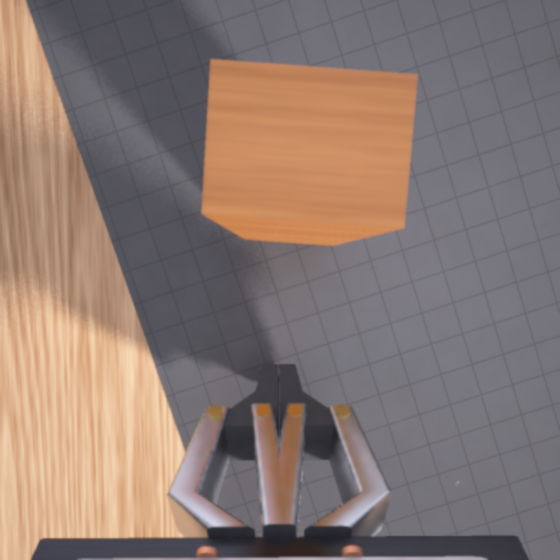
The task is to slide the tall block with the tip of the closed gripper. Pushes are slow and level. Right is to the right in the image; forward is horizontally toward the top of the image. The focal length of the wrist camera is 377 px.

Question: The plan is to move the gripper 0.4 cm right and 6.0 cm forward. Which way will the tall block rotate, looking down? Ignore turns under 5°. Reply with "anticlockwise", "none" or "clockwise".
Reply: none

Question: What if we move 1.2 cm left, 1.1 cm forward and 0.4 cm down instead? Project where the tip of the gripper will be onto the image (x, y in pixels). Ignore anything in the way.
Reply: (248, 351)

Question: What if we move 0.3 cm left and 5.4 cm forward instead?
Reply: (271, 241)
